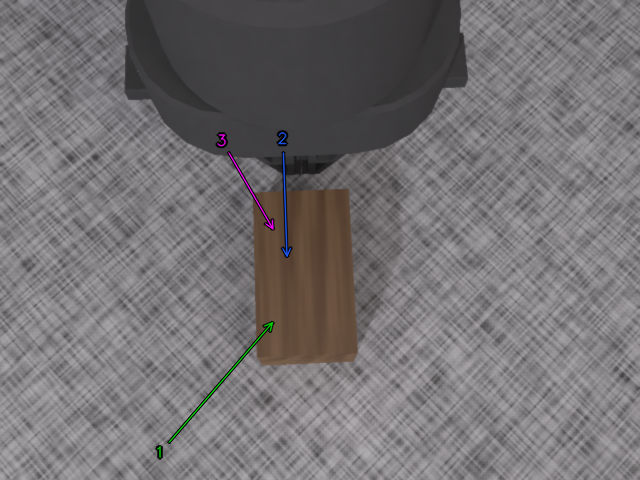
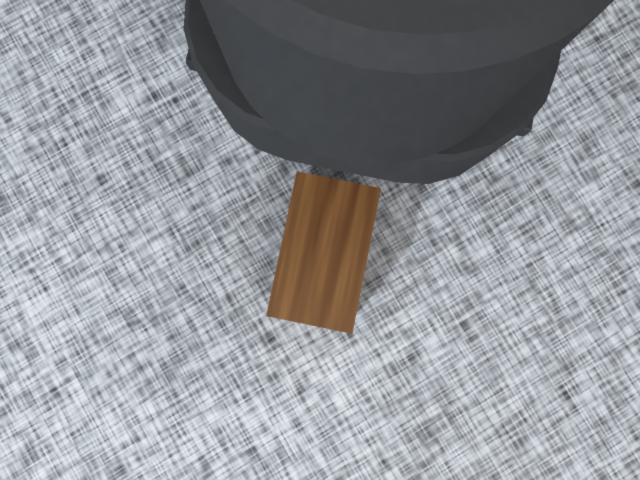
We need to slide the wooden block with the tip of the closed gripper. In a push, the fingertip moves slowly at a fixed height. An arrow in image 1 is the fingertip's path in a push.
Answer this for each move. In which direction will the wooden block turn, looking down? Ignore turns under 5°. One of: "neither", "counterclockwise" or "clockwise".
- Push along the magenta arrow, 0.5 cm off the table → neither
